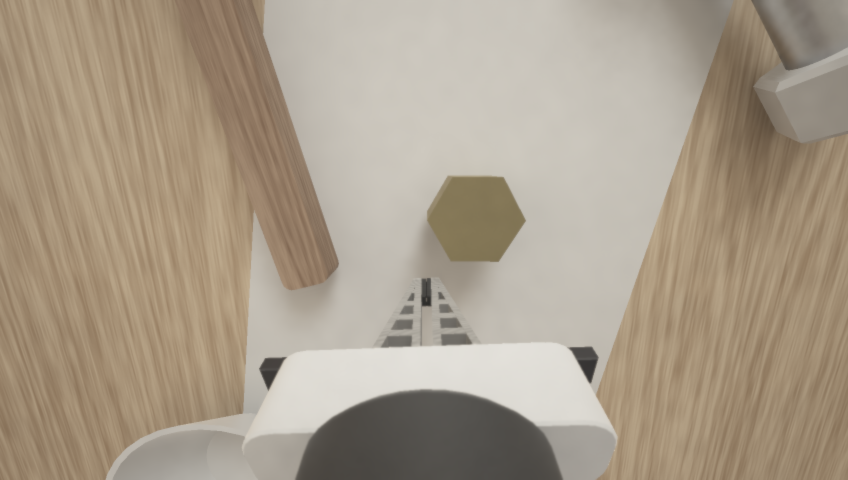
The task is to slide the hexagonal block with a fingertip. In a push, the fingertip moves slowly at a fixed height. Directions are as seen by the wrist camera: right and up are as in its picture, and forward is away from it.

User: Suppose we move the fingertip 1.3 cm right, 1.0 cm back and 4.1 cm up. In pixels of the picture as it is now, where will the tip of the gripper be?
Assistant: (452, 204)

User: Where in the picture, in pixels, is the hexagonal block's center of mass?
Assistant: (471, 215)

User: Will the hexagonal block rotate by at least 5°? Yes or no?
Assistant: Yes

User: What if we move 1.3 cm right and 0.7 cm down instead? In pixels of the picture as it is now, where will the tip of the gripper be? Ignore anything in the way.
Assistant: (451, 297)
